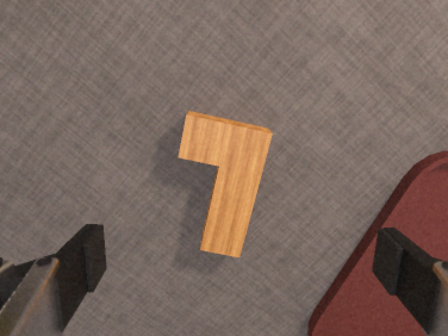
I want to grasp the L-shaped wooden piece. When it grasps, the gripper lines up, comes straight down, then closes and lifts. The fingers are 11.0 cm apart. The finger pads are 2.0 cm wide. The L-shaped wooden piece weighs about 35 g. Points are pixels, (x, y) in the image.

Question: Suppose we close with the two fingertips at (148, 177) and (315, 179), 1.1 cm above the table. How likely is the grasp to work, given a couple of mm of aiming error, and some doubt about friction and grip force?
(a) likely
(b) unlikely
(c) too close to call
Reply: a
